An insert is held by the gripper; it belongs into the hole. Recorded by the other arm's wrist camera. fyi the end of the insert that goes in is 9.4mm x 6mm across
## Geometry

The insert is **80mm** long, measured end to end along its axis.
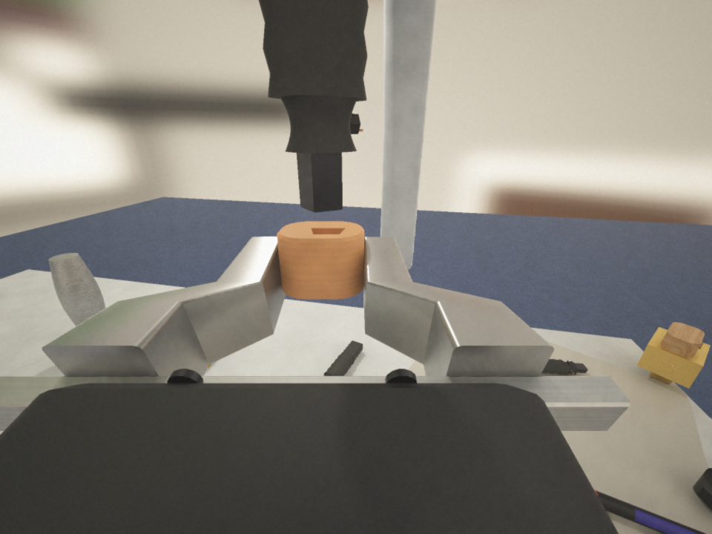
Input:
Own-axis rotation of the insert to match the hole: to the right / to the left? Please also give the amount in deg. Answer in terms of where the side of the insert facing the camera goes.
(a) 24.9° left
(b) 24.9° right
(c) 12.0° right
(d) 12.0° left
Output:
a
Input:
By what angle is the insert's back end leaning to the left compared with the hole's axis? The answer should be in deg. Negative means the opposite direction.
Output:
0.0
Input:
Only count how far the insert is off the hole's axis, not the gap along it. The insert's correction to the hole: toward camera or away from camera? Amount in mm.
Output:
Away from camera, 12.7 mm.
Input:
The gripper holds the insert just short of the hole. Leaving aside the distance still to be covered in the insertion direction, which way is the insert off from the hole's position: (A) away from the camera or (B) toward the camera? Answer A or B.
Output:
B
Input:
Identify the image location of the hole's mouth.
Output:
(327, 231)
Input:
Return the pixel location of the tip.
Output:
(324, 208)
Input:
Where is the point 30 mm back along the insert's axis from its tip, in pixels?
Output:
(317, 46)
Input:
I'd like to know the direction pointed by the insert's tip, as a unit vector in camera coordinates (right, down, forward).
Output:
[0.00, 0.91, 0.42]
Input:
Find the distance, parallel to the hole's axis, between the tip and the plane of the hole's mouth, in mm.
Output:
8.9 mm
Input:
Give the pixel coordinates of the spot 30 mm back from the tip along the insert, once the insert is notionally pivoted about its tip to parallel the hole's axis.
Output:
(317, 48)
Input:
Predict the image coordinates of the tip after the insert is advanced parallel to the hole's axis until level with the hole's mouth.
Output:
(325, 245)
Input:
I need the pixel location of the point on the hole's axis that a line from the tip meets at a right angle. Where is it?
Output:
(326, 198)
